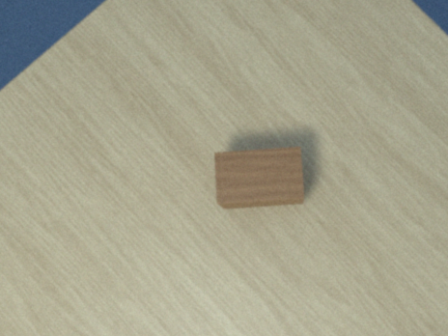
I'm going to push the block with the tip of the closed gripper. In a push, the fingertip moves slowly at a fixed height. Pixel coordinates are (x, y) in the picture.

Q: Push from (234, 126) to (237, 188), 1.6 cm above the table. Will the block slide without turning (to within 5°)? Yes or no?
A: No
